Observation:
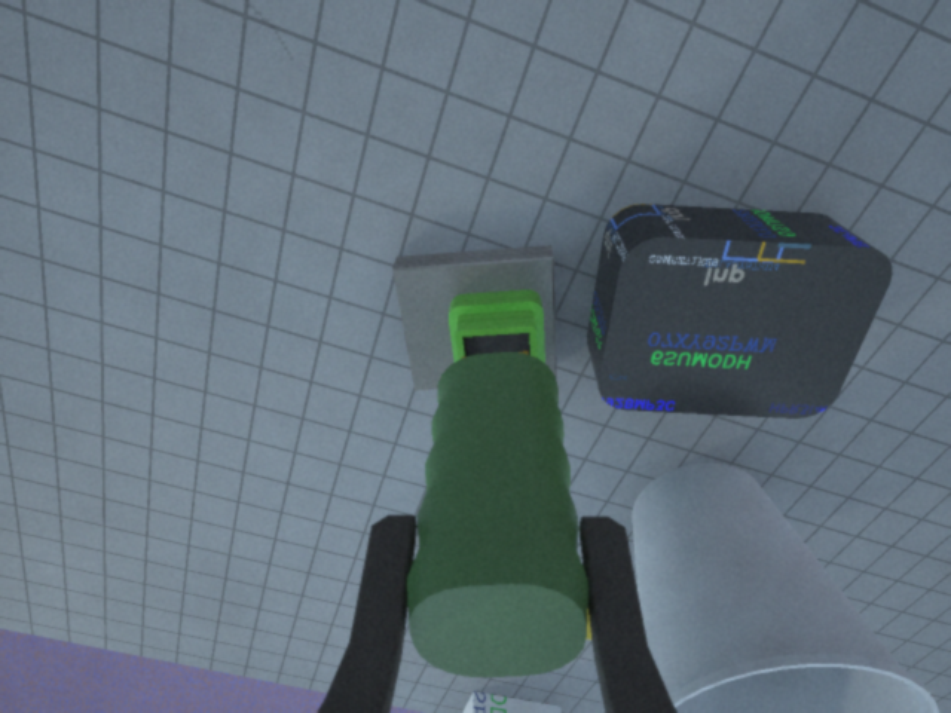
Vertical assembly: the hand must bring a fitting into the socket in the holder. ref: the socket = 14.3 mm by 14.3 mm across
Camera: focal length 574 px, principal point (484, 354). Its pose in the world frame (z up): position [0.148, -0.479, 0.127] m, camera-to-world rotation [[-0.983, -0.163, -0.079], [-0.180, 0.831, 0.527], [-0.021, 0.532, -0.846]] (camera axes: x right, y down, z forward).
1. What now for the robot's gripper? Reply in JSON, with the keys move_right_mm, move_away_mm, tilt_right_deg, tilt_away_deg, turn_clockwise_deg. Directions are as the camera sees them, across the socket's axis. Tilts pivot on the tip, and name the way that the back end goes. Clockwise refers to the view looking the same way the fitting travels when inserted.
{"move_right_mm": 0.0, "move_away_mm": 0.2, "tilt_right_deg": 0, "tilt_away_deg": 0, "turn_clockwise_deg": 2}
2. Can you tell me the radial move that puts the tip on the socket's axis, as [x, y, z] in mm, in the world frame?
[-0.1, 0.2, 0.0]
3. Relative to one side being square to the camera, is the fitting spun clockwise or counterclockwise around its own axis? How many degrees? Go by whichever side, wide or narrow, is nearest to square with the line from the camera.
counterclockwise, 6°
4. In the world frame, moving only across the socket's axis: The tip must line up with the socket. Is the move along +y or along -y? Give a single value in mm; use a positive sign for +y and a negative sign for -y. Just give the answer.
0.2
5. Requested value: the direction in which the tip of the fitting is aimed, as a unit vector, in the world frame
[0.00, 0.00, -1.00]
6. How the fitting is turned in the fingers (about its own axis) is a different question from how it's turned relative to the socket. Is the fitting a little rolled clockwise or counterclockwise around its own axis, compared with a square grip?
counterclockwise
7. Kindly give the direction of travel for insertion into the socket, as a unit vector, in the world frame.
[0.00, 0.00, -1.00]
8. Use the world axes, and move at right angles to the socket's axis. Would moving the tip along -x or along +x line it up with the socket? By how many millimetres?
-x, 0.1 mm
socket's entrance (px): (498, 362)
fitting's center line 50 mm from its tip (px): (497, 591)
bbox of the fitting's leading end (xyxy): [463, 351, 530, 406]
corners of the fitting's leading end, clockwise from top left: (463, 356), (526, 351), (530, 401), (471, 406)
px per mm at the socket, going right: 4.6
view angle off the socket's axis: 33°
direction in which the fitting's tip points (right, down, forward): [0.02, -0.53, 0.85]
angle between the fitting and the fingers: 9°
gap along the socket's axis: 6.8 mm
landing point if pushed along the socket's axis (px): (498, 362)
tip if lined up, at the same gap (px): (498, 380)
